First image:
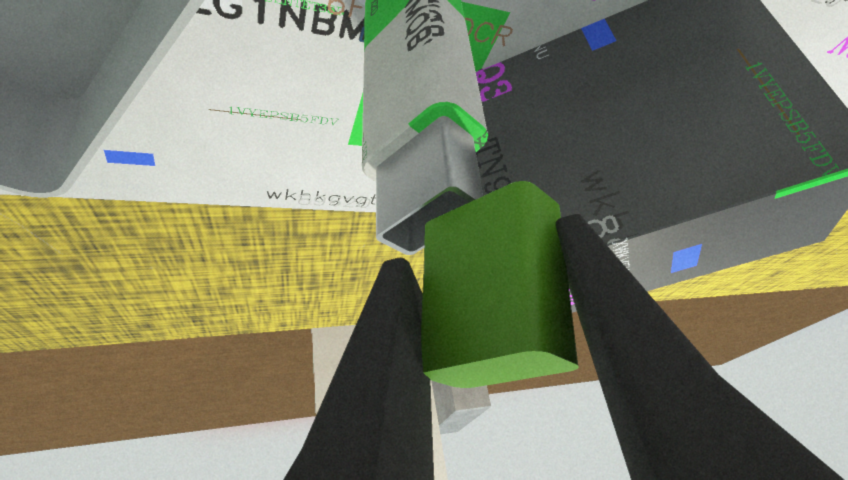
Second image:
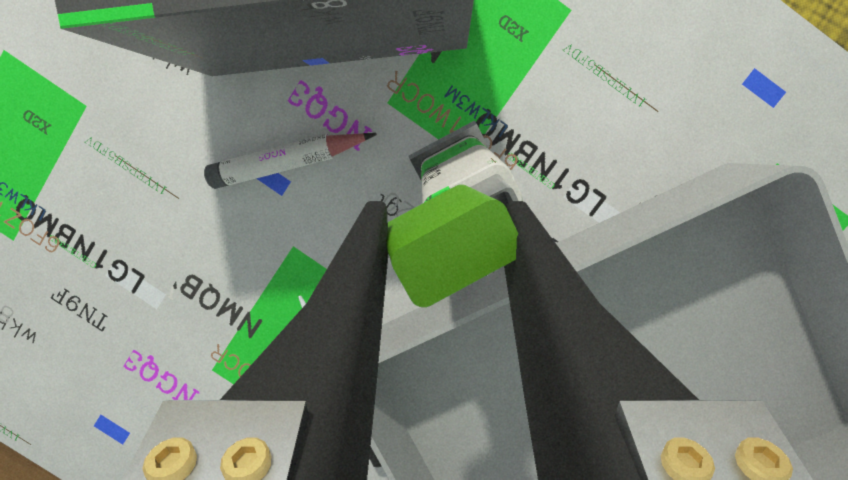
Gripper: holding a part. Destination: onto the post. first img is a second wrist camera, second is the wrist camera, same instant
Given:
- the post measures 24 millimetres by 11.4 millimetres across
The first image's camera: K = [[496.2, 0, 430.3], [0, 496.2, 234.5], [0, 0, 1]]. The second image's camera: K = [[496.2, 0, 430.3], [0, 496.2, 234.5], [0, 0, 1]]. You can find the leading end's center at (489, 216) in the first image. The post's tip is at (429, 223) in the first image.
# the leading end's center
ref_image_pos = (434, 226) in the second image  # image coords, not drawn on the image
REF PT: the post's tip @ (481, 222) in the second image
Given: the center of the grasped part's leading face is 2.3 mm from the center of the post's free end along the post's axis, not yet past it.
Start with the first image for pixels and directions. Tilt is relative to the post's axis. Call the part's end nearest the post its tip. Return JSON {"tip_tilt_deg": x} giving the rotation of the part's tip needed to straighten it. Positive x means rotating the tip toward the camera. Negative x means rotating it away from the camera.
{"tip_tilt_deg": -6}
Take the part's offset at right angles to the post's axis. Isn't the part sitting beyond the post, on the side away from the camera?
No
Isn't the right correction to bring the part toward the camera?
No
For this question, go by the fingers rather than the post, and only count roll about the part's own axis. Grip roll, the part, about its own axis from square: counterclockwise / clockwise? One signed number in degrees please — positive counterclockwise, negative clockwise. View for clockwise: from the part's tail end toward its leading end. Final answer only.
+27
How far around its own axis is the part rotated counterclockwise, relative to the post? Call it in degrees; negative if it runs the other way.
-1
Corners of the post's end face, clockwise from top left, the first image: (372, 238), (452, 183), (488, 208), (409, 256)
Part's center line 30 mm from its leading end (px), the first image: (494, 359)
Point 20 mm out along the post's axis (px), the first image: (436, 305)
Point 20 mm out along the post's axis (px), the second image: (491, 244)
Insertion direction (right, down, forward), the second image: [-0.03, -0.29, 0.96]
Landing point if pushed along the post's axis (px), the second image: (434, 224)
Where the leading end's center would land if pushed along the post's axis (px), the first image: (488, 208)
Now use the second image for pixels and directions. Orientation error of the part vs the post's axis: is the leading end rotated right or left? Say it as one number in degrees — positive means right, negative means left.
-8
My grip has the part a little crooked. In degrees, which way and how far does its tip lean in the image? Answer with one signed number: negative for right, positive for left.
8°
